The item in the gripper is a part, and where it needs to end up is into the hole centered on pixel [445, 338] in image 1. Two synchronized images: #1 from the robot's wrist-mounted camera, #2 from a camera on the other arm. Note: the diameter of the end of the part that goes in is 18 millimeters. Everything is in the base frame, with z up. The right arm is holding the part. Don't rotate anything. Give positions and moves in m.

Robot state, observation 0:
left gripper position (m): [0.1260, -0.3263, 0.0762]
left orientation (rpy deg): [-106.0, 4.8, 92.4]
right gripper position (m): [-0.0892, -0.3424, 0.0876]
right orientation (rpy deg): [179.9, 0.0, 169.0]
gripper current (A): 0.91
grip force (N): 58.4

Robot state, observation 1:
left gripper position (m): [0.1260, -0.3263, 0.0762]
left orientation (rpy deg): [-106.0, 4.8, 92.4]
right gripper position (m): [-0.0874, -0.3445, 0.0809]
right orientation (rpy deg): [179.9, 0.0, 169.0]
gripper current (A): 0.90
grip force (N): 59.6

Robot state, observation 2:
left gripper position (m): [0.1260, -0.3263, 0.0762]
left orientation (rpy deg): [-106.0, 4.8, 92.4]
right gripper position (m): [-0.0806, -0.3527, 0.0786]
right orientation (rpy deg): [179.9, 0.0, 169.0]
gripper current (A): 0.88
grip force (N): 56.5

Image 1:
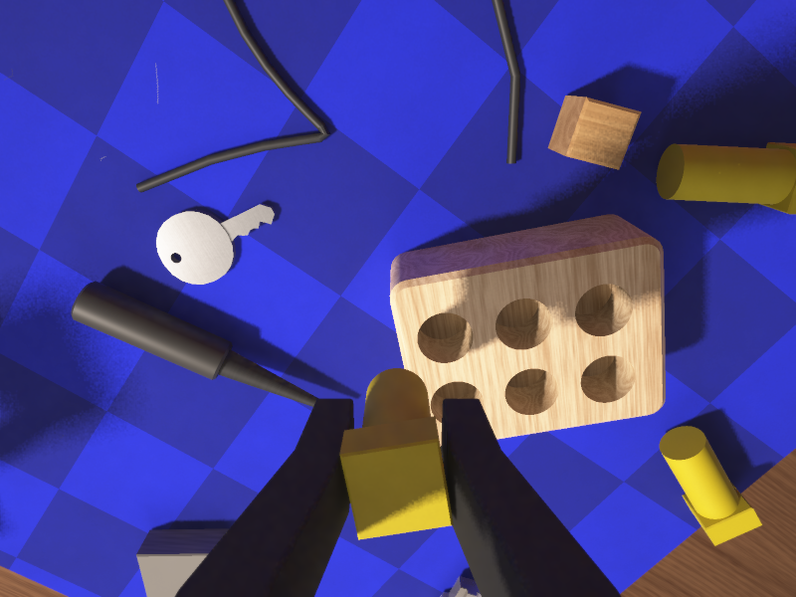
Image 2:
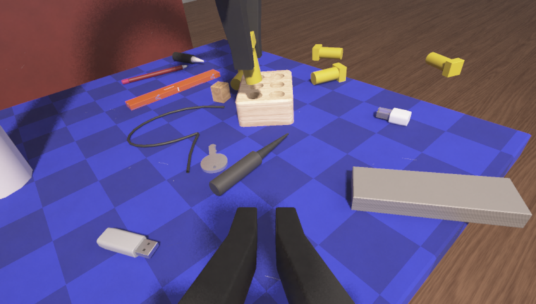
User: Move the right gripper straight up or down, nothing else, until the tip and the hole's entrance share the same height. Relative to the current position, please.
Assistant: [0.0000, 0.0000, -0.0253]
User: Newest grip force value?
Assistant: 56.5 N
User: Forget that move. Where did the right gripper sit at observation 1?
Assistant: [-0.0874, -0.3445, 0.0809]
